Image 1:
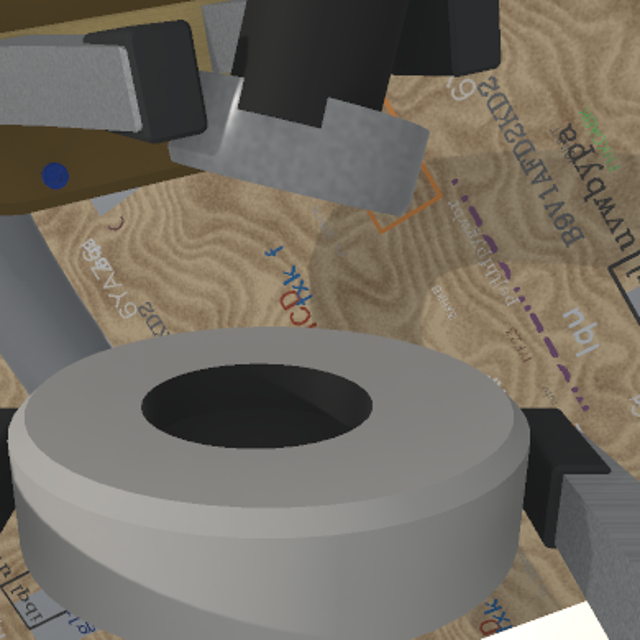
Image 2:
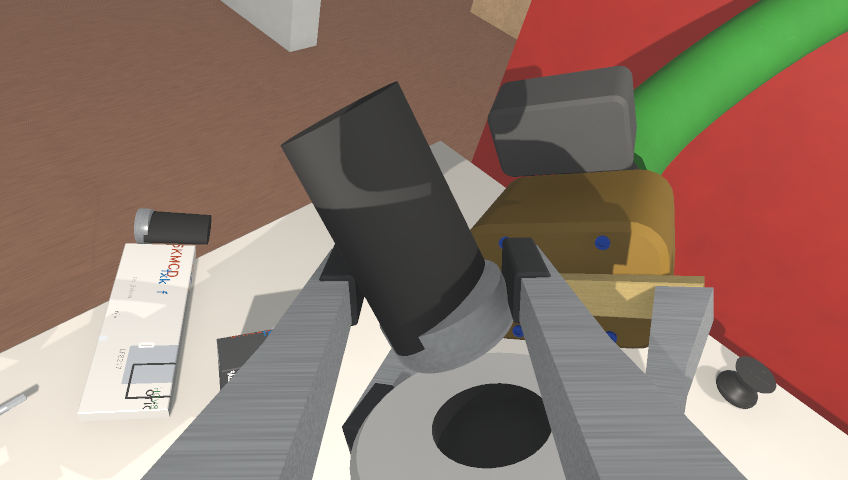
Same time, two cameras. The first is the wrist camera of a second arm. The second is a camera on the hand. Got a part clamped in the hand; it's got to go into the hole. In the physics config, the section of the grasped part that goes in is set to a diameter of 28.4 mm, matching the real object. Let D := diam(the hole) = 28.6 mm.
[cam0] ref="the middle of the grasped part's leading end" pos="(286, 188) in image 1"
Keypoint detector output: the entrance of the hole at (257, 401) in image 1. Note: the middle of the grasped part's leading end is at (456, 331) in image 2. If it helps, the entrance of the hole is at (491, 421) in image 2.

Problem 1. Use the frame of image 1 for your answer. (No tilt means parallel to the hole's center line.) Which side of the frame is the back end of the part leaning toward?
Right
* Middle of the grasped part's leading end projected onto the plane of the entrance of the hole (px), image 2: (474, 423)
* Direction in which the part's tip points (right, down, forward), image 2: [0.43, 0.84, 0.33]
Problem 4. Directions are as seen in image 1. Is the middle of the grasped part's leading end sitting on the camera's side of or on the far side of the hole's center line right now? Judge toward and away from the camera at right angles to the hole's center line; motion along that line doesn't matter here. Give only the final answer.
Far side
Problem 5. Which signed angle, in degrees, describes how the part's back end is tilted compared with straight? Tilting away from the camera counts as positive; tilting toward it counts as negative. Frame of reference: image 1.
+6.1°
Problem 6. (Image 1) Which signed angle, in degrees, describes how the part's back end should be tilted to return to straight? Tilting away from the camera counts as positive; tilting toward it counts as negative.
-6.1°
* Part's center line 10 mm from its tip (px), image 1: (307, 99)
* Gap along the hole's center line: 25.7 mm
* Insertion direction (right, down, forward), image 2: [0.19, 0.92, 0.36]
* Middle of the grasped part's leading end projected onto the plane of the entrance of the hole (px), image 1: (285, 396)
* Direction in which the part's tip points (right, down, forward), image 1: [-0.23, 0.94, 0.25]
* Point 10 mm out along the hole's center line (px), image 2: (485, 386)
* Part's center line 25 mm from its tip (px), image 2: (407, 234)
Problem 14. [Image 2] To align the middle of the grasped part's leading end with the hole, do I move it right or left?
Right
